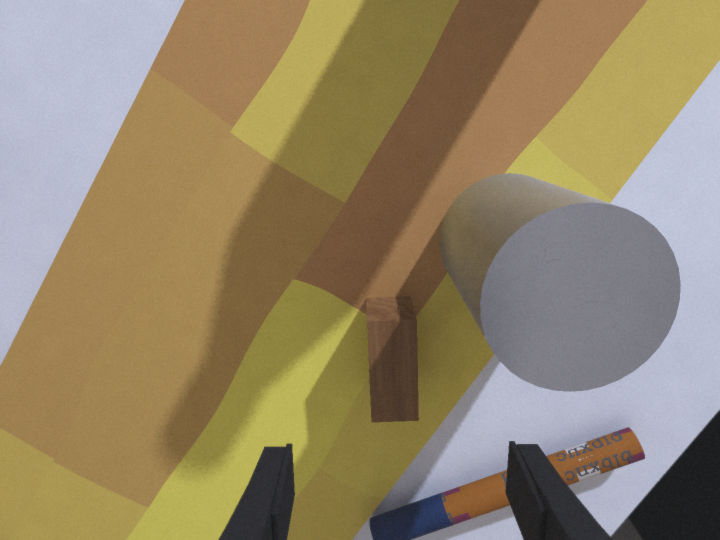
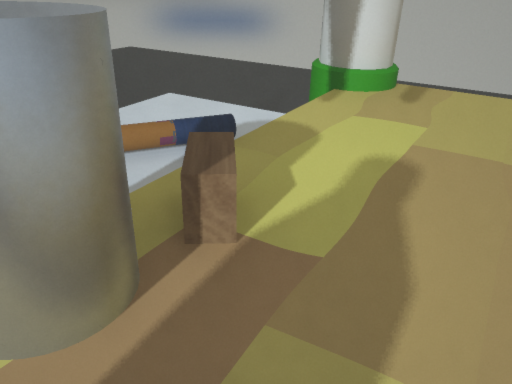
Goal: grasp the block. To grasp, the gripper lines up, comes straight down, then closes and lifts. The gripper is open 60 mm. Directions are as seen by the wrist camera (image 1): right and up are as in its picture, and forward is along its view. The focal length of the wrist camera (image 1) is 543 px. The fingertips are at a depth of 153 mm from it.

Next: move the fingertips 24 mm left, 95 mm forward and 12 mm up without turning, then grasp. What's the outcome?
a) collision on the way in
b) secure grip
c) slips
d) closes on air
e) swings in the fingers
a
